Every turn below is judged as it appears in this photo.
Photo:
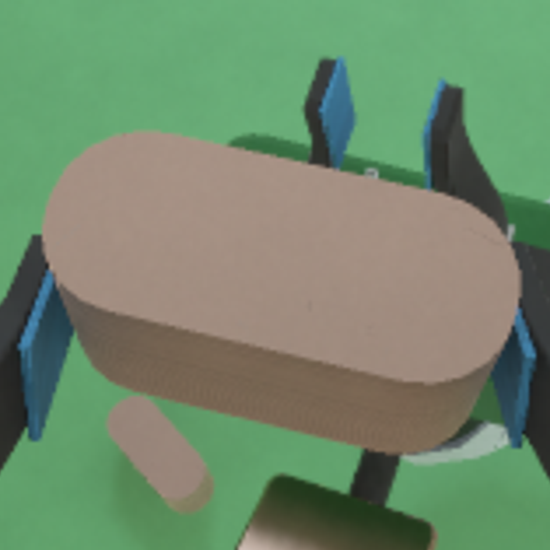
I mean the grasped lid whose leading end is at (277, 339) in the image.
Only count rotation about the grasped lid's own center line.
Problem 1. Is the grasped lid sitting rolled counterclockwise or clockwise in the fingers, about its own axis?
clockwise
